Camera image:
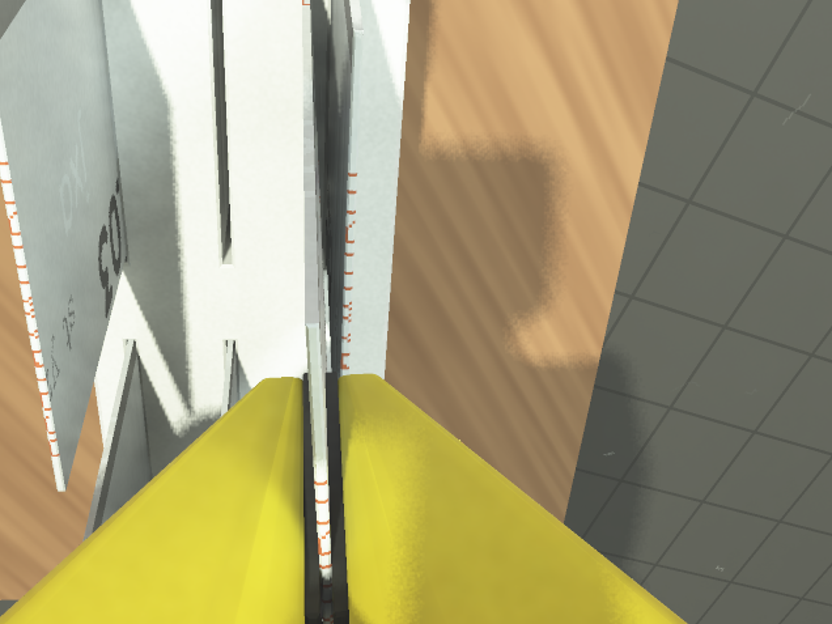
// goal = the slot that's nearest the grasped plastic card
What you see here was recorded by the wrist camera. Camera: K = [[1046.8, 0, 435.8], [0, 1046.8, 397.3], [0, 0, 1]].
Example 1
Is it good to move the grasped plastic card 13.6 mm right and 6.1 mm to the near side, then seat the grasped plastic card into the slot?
Not yet. That move goes the wrong way. Roll the grasped plastic card 3° clockwise, as seen from its tail end. Shift the grasped plastic card 13.6 mm left and 6.1 mm to the near side. Then push it straight in.
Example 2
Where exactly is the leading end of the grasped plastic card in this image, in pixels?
(314, 149)
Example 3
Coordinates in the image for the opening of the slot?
(220, 95)
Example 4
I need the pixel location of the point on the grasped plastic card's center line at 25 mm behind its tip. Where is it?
(317, 233)
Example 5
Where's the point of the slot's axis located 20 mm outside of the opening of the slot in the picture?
(210, 157)
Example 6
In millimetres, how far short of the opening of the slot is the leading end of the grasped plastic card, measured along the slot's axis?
1.2 mm
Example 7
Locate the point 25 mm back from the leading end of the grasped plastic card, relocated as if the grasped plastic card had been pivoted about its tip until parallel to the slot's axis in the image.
(317, 233)
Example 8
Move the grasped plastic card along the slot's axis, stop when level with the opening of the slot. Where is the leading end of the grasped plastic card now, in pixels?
(314, 145)
